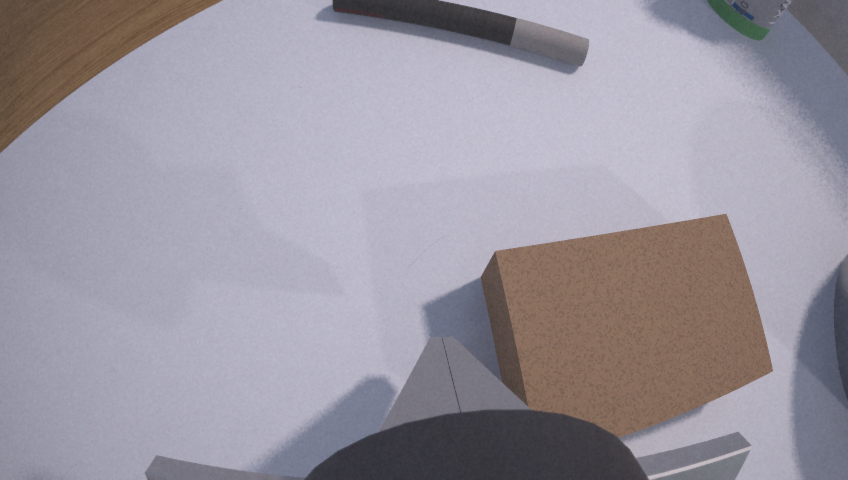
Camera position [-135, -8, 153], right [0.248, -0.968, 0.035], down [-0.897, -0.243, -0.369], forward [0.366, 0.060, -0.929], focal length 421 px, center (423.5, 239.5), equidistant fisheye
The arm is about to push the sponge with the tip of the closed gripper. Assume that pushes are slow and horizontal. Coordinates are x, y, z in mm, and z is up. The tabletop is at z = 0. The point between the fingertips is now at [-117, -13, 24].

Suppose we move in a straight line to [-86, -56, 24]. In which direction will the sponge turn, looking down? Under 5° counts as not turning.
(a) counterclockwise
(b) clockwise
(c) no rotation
b

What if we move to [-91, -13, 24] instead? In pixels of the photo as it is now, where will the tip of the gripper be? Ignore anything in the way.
[459, 271]
